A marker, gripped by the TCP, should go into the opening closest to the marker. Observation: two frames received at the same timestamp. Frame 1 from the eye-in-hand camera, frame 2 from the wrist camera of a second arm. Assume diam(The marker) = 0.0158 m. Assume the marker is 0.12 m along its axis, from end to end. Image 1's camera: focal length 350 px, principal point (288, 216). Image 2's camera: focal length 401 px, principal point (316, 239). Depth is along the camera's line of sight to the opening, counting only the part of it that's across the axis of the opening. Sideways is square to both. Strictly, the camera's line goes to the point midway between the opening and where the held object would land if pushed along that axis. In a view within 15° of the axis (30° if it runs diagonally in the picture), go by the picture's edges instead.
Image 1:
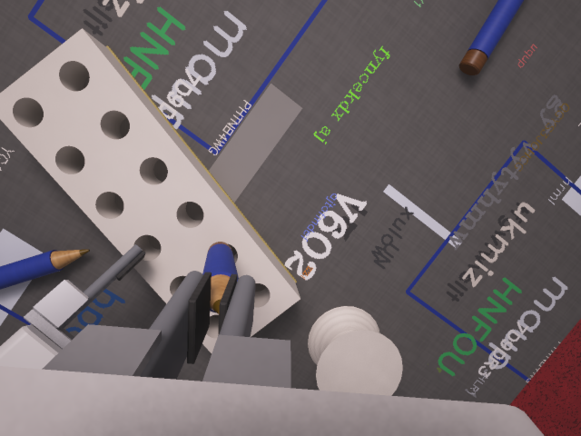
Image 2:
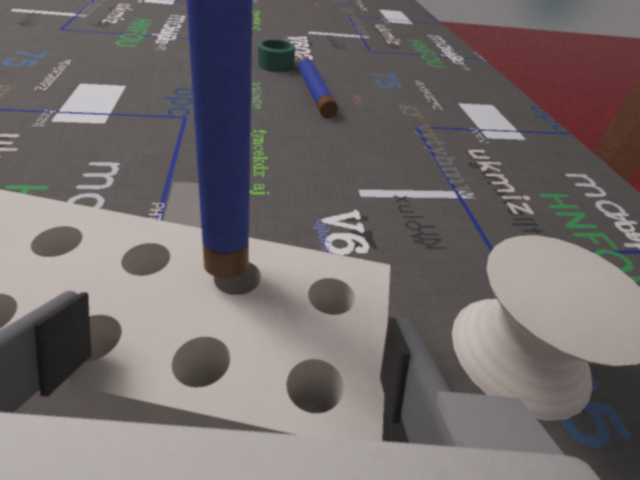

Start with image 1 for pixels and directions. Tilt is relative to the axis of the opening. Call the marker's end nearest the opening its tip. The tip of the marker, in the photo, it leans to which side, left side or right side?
left
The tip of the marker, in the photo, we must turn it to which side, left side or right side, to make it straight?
right
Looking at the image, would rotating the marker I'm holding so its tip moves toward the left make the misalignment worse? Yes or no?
Yes
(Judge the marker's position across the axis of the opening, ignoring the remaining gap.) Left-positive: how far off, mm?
3.4 mm
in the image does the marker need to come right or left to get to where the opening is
right
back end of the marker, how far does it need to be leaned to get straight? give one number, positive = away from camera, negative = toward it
+7°
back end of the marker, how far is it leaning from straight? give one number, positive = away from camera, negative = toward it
-7°
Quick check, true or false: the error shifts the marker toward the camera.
True
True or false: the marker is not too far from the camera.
True
